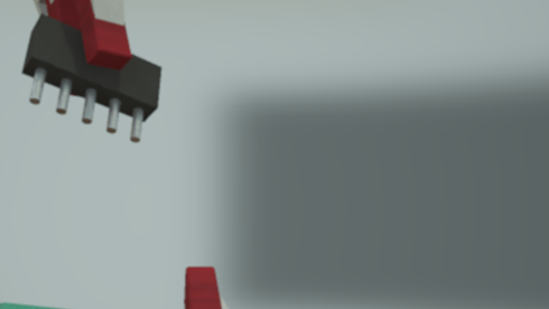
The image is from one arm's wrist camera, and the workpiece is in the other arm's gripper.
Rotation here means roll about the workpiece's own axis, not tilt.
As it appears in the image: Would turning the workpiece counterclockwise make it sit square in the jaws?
No
